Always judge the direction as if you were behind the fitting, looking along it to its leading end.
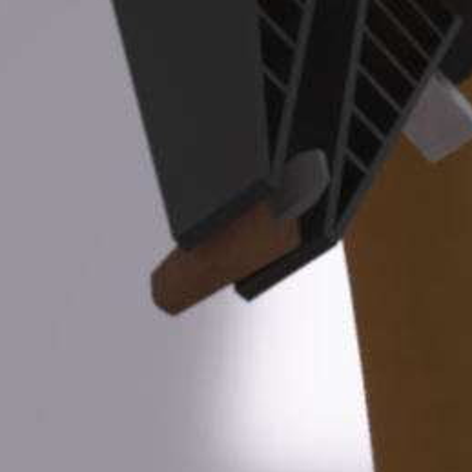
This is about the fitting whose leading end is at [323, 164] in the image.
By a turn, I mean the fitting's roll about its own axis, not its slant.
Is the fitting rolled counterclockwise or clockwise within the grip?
Clockwise
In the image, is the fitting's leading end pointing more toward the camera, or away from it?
Toward
